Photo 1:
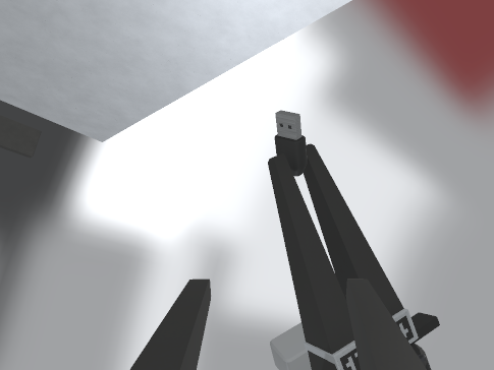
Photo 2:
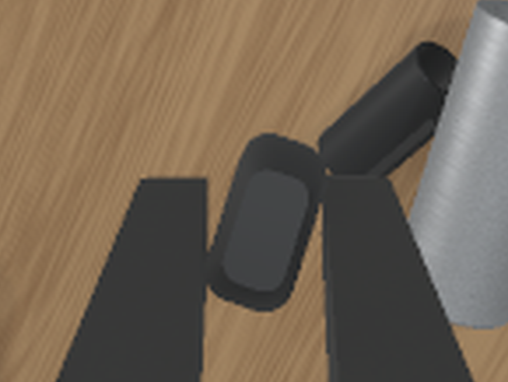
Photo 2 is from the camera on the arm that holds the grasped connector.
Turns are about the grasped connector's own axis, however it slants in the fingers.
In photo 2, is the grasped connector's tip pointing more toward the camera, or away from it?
away
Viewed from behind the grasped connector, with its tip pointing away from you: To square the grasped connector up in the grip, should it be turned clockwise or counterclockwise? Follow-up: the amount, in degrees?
18.4° counterclockwise
